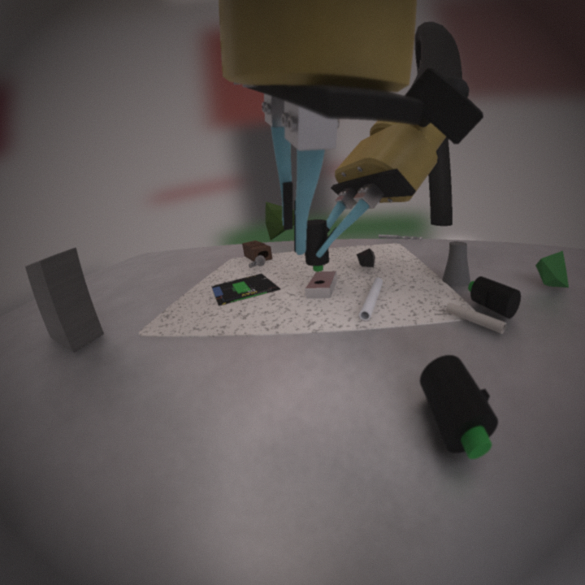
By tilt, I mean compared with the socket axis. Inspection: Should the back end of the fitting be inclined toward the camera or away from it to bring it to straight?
The back end should be inclined 6° away from the camera.
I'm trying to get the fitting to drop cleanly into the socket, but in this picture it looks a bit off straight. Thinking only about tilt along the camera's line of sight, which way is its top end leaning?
Toward the camera
